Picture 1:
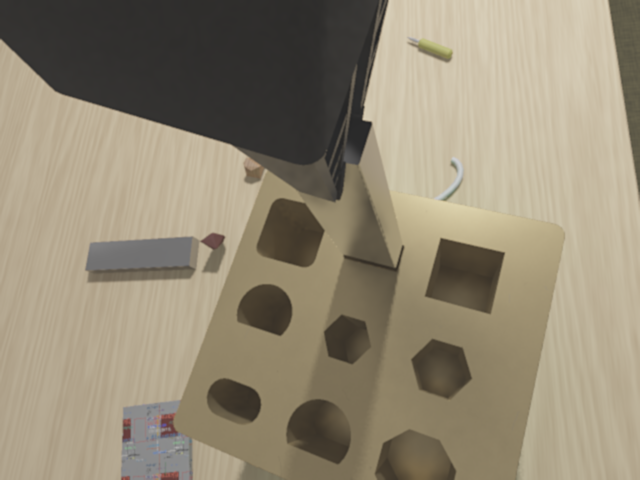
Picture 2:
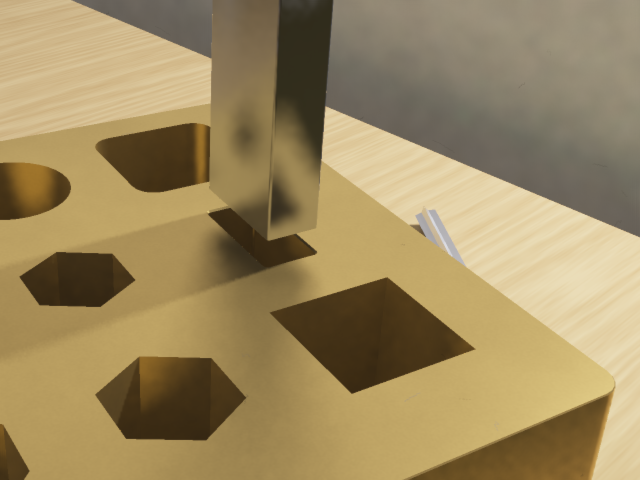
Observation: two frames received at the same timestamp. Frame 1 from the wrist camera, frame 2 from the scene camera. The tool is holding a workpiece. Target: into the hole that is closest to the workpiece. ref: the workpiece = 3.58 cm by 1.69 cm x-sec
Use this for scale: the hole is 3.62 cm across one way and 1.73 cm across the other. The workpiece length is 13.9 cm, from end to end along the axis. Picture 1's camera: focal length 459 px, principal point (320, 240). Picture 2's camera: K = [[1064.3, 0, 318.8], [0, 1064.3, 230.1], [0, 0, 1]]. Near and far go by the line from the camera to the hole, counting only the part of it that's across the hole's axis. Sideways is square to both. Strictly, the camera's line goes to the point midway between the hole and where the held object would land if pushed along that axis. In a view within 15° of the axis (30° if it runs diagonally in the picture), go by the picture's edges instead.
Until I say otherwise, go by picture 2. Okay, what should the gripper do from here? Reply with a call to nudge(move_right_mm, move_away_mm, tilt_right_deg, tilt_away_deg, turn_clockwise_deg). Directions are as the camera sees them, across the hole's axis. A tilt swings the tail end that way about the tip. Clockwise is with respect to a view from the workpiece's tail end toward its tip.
nudge(0.0, 0.0, 0, 0, 0)
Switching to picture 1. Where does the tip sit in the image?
(371, 248)
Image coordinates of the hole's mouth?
(373, 251)
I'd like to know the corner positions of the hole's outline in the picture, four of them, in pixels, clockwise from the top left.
(350, 233), (404, 245), (396, 271), (343, 257)
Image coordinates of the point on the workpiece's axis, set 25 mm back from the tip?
(365, 235)
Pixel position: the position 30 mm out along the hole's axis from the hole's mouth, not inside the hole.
(366, 237)
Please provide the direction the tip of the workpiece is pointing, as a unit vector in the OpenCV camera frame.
[0.24, 0.30, 0.92]
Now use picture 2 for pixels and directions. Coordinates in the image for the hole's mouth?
(260, 231)
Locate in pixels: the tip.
(261, 207)
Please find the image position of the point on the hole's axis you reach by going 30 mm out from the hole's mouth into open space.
(264, 141)
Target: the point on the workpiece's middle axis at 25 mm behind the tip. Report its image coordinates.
(264, 130)
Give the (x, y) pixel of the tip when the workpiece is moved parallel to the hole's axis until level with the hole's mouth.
(260, 231)
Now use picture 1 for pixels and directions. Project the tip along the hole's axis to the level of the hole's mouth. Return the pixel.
(373, 251)
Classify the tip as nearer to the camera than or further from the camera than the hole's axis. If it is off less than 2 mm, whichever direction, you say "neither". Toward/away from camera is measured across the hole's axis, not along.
neither
